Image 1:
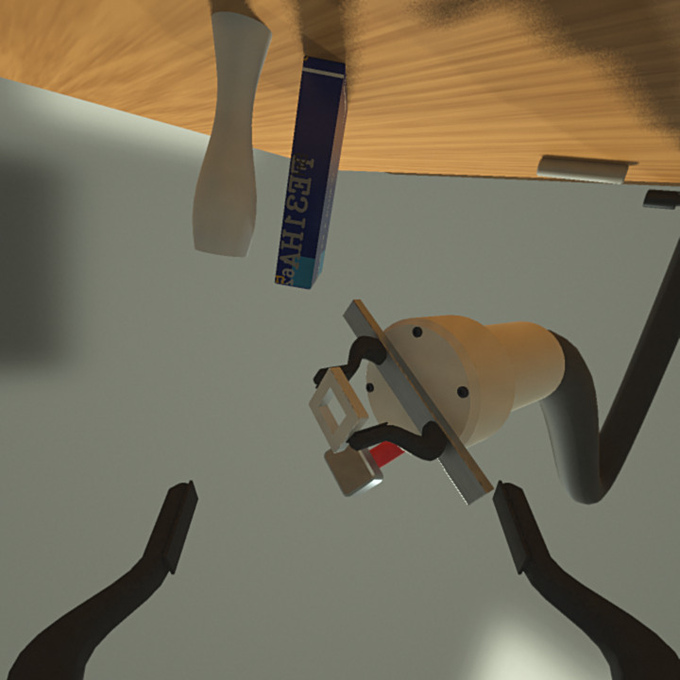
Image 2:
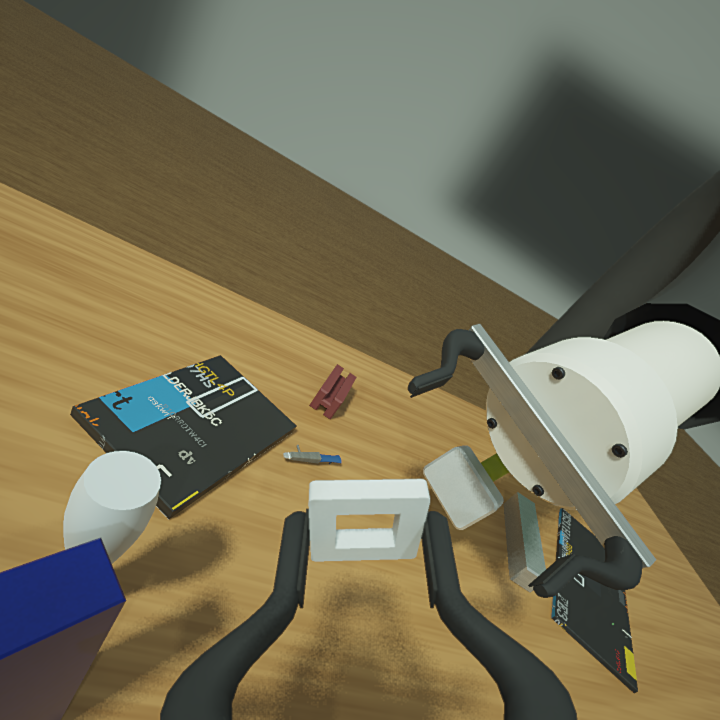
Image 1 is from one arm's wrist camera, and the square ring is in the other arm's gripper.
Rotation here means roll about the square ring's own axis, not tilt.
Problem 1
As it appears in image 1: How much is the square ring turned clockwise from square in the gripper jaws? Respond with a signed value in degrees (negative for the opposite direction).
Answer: -3
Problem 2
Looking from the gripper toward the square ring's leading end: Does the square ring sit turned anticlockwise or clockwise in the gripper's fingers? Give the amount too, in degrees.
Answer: 3° clockwise
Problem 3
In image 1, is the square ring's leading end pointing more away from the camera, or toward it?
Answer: Toward
